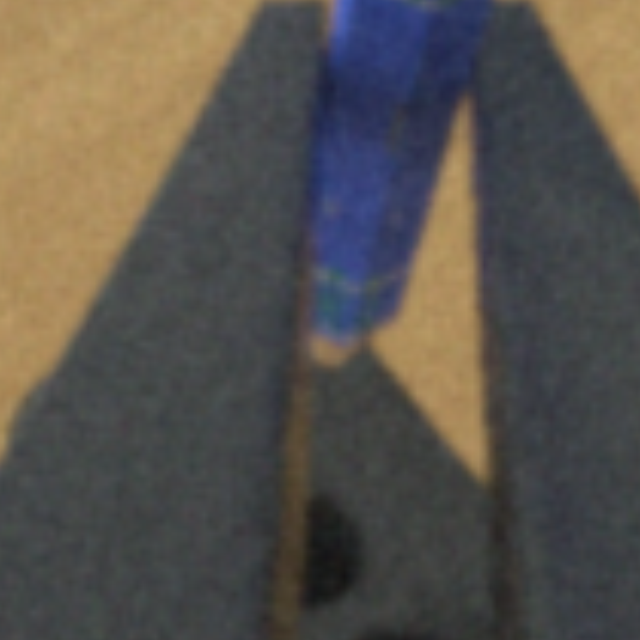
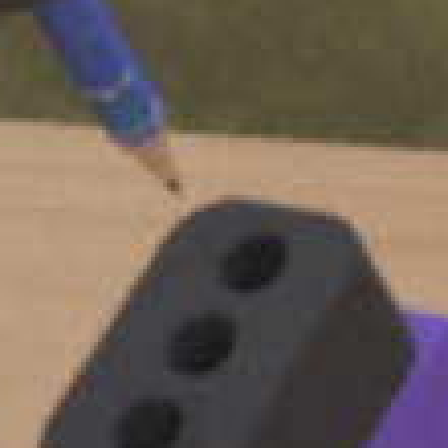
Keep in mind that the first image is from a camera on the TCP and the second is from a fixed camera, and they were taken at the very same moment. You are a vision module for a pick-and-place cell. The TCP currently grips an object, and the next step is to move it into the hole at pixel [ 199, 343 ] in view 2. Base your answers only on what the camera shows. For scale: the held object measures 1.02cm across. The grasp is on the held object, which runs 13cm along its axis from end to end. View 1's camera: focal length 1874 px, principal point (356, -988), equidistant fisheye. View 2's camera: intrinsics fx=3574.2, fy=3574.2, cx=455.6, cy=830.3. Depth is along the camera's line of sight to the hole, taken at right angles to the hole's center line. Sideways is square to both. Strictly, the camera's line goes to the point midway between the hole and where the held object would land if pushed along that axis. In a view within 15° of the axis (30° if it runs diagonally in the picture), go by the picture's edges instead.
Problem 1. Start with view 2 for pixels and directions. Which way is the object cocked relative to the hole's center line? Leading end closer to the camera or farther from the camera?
farther

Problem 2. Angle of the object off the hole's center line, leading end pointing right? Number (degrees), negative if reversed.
0
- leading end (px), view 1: (325, 366)
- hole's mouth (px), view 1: (300, 552)
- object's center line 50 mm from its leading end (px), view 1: (382, 128)
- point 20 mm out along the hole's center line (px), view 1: (303, 500)
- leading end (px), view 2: (178, 194)
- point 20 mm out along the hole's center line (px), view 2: (151, 268)
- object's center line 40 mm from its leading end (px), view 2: (79, 32)
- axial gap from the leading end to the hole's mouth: 0.0316 m
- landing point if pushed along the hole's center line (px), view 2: (253, 315)
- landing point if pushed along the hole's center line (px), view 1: (319, 465)

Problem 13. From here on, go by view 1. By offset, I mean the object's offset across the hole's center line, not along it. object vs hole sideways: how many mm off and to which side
1.4 mm, right

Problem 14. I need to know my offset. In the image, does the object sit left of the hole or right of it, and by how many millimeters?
Right of it, 1.4 mm
